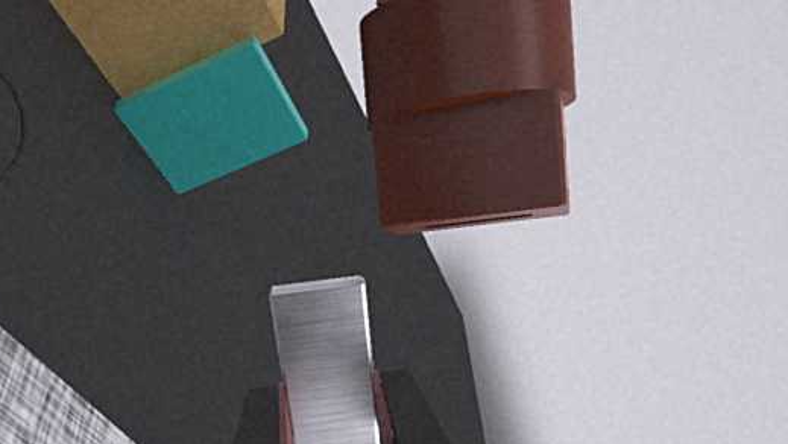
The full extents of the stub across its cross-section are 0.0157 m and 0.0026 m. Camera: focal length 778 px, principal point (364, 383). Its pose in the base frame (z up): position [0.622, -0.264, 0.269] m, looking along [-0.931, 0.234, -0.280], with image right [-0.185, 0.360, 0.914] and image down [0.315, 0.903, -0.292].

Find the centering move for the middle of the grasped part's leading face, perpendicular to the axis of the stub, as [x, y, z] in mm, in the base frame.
[-0.3, -8.6, -24.4]

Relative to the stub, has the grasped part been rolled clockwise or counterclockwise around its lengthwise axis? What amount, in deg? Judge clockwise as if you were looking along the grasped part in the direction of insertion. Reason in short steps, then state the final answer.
Across its leading end, its midline runs from (390, 231) to (569, 210)
Matched to the stub, that would run from (387, 228) to (564, 214)
So it's rolled about 21° clockwise
So: Clockwise, 21 deg

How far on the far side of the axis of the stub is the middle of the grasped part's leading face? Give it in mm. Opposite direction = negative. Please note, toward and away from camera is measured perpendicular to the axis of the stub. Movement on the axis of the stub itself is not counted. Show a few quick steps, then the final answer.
Leading end at (476, 221), stub at (316, 282)
Gap along the axis ≈ 10.0 mm
Pushed straight on, it lands at (477, 282)
Its miss has a component of 12.3 px closer to the camera
Scale that way ≈ 2.69 px/mm
Offset = 12.3 / 2.69 = 4.6 mm
So: -4.6

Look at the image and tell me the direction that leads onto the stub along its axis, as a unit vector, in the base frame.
[-0.25, 0.92, -0.32]

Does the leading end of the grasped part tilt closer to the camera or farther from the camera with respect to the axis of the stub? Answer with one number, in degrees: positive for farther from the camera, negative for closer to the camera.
-27

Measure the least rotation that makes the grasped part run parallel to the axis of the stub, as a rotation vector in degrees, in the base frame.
[-5, 8, 26]

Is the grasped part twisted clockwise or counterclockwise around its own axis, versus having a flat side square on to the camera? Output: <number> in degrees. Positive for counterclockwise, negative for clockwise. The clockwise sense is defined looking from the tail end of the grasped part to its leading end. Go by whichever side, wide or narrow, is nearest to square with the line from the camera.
-8

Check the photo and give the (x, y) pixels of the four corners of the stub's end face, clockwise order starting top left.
(271, 286), (360, 275), (360, 278), (271, 289)

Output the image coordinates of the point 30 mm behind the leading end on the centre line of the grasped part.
(461, 12)

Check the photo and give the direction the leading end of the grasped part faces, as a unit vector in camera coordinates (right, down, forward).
[0.09, 0.99, 0.09]
